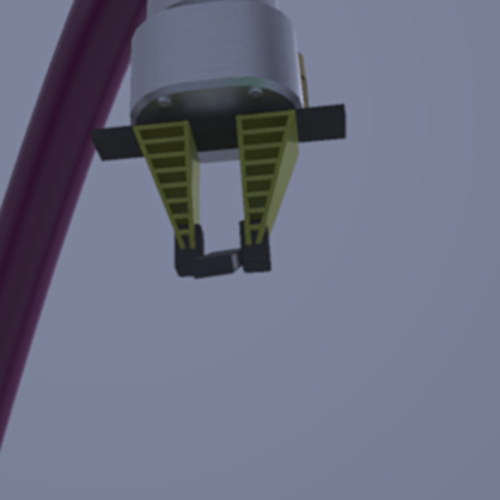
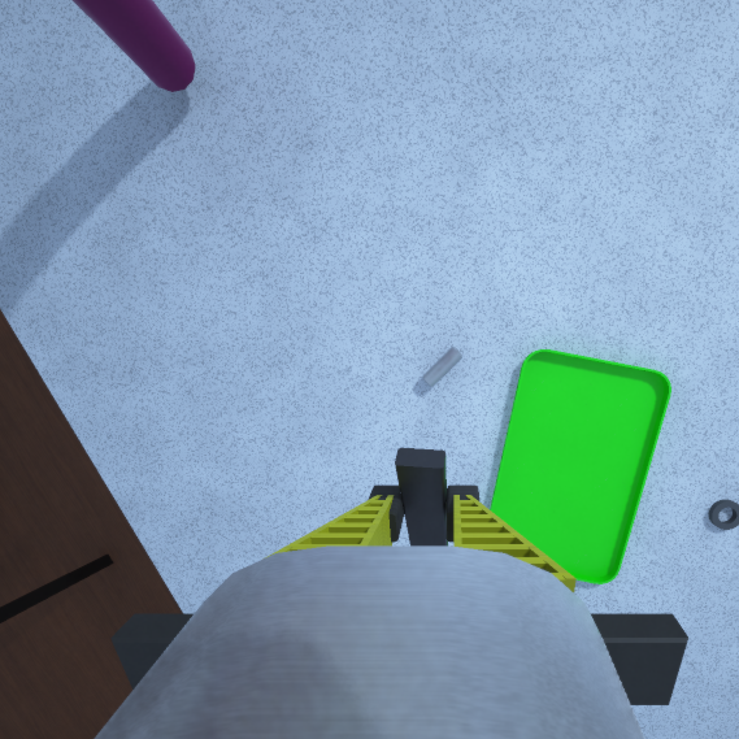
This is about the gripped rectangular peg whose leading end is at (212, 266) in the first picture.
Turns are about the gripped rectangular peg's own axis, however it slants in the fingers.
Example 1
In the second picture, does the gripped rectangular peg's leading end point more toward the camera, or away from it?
away
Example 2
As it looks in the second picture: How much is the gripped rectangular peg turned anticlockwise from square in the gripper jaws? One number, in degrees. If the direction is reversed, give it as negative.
-4.8
